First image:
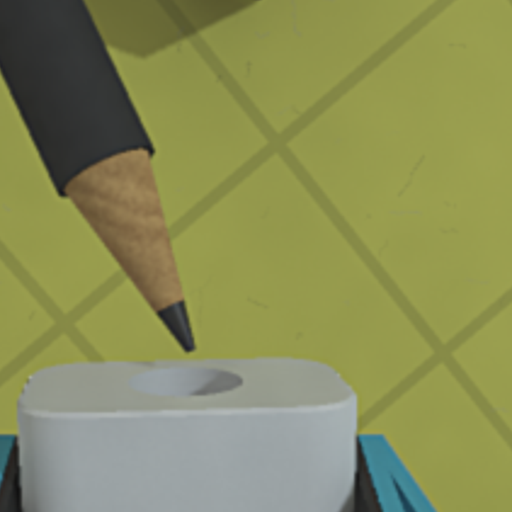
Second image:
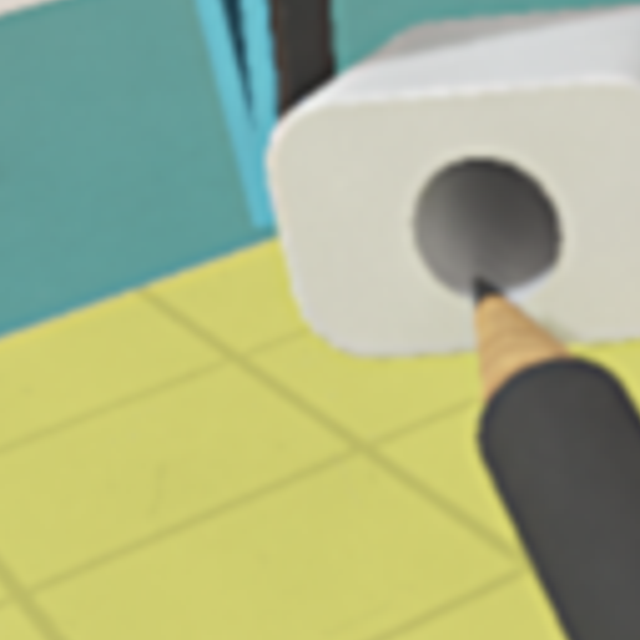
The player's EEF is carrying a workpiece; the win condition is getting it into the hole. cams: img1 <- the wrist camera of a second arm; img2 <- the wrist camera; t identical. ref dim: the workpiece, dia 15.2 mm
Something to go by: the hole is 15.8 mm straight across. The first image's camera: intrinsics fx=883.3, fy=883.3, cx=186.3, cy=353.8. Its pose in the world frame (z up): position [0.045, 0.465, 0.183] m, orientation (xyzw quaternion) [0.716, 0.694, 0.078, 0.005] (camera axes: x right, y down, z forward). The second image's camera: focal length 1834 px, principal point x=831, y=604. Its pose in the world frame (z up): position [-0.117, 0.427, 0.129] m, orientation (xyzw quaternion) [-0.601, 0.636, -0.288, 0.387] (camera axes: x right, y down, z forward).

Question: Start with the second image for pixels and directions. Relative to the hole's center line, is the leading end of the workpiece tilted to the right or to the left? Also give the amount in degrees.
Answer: 25° left
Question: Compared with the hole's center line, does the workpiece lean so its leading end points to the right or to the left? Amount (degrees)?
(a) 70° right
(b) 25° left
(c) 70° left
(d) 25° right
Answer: b
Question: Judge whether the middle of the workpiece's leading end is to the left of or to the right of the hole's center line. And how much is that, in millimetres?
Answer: 0.7 mm left
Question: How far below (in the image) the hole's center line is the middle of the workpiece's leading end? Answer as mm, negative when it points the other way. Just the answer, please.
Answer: 4.6
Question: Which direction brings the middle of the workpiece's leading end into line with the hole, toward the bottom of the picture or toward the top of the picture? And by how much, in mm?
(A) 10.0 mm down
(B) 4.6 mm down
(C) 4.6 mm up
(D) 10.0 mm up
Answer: C
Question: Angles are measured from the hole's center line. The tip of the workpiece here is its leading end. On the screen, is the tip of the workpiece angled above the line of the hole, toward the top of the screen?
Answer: Yes
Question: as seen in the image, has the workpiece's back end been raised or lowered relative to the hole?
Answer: it's been lowered.
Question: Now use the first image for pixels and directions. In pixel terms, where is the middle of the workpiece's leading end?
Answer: x=191, y=351
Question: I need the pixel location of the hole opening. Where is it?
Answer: x=185, y=380
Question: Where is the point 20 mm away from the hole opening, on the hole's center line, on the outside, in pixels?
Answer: x=183, y=233
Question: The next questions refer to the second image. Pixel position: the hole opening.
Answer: x=487, y=231
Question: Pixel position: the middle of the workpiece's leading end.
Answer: x=478, y=283
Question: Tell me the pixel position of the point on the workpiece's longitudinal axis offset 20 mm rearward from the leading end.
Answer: x=531, y=382
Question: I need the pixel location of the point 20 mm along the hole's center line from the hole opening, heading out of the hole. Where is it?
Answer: x=443, y=290
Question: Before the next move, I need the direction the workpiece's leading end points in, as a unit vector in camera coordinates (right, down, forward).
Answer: [-0.39, -0.60, 0.70]
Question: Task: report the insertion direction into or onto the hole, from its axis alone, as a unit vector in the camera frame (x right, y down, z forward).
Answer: [0.04, -0.45, 0.89]
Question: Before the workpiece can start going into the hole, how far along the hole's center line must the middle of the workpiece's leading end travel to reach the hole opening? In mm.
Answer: 3.1 mm
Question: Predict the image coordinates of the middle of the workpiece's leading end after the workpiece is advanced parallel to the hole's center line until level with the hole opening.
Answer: x=484, y=274
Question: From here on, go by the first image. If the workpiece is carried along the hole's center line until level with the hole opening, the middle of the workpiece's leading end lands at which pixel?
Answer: x=191, y=372
